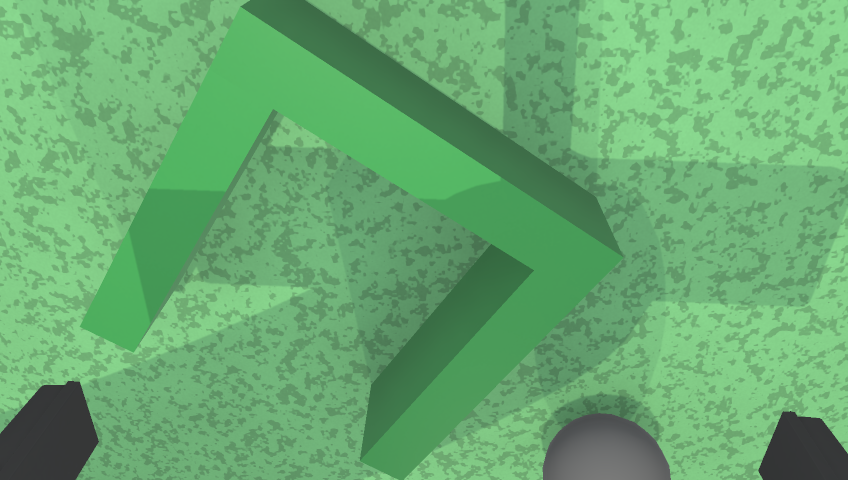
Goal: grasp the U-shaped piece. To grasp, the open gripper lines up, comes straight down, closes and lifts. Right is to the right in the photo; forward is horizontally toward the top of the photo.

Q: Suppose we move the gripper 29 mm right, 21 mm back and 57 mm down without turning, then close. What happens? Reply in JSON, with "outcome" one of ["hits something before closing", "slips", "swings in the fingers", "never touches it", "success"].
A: {"outcome": "never touches it"}
